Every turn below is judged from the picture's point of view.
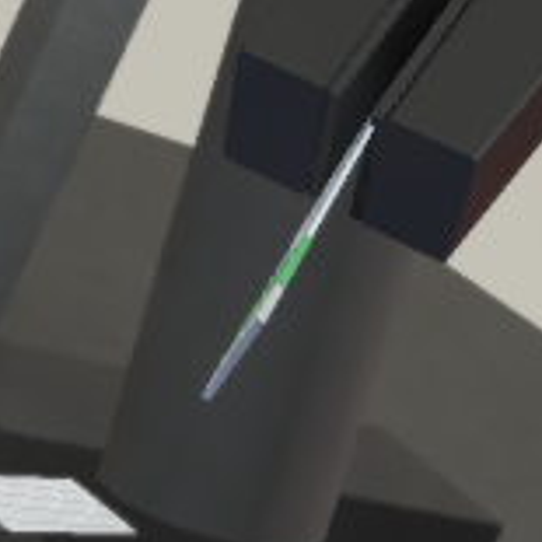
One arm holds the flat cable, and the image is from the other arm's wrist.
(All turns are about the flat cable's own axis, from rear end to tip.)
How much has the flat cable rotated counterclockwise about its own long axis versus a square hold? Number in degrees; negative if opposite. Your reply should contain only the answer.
-14
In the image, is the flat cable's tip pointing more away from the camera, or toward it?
toward
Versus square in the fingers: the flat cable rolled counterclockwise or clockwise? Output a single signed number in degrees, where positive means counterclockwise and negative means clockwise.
-14
